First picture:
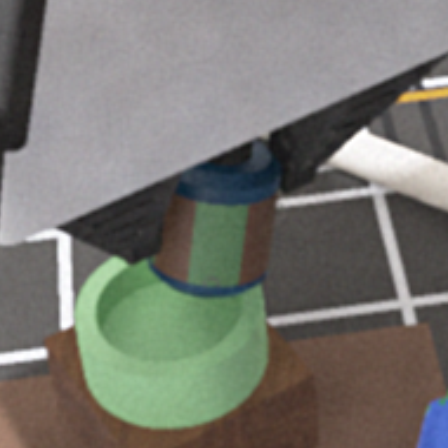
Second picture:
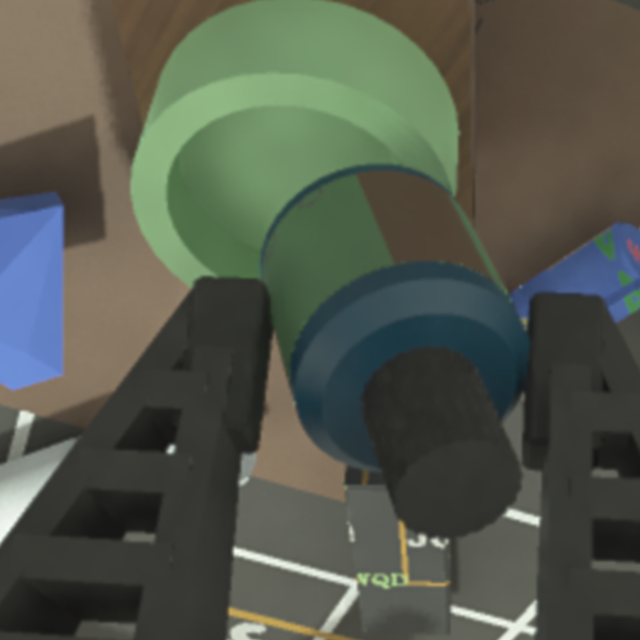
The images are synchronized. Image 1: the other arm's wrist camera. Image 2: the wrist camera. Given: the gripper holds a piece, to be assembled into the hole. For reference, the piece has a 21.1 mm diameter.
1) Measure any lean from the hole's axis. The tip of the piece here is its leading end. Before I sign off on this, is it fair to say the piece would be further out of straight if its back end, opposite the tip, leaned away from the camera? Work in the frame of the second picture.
No
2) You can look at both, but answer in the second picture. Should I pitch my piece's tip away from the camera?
No.
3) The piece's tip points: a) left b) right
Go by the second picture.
a
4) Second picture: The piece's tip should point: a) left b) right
b
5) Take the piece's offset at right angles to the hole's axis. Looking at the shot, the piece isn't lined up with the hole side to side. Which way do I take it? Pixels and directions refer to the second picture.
Left
